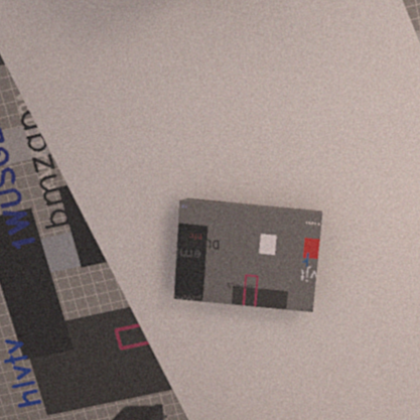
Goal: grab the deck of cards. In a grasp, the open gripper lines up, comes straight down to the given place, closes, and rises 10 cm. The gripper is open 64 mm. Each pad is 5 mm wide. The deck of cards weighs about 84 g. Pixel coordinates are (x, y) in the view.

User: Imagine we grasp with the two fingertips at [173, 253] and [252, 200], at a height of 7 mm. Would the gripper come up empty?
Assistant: Yes.
